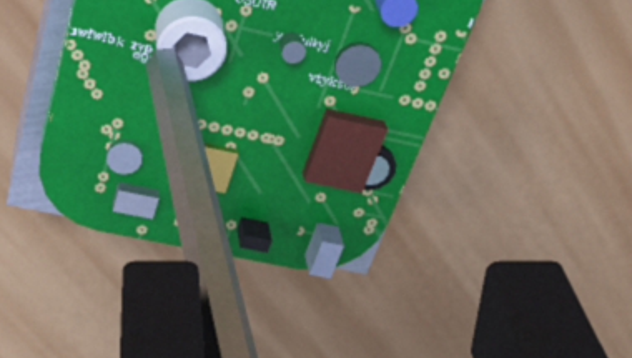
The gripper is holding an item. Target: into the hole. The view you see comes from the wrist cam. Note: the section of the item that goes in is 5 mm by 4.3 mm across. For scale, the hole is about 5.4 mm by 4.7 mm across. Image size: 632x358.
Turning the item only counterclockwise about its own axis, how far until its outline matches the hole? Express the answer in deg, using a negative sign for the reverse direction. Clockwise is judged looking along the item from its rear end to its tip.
-14.1

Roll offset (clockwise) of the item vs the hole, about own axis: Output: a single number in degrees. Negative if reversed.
-14.1

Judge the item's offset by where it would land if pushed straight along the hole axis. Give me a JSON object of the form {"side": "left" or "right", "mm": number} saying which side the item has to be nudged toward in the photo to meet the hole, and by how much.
{"side": "right", "mm": 3.8}

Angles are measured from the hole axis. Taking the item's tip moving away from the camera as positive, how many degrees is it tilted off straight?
-1.8°

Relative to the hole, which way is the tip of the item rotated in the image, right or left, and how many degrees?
Left, 3.5 degrees

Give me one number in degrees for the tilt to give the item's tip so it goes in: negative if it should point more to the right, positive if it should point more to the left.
-3.5°

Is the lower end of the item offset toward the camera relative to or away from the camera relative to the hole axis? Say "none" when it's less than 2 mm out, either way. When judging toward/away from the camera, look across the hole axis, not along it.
none

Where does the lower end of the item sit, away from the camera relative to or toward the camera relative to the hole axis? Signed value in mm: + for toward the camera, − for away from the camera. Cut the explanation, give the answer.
-1.1

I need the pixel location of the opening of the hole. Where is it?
[191, 50]

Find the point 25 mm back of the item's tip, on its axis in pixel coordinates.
[186, 161]

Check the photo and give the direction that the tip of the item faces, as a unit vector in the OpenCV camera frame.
[-0.09, -0.58, 0.81]

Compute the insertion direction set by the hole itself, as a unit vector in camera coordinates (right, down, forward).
[-0.03, -0.56, 0.83]

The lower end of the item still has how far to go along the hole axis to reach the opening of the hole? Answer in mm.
0.3 mm

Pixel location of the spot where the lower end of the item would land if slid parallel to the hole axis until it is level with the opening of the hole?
[164, 61]

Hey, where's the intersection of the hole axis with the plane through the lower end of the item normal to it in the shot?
[191, 51]
